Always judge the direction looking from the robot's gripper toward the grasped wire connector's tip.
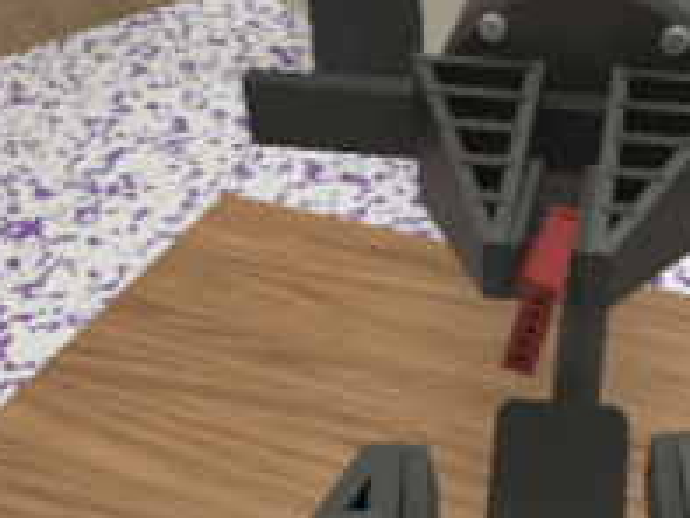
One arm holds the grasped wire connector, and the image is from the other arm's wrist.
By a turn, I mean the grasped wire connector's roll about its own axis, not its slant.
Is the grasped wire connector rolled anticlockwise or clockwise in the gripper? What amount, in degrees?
anticlockwise, 12 degrees
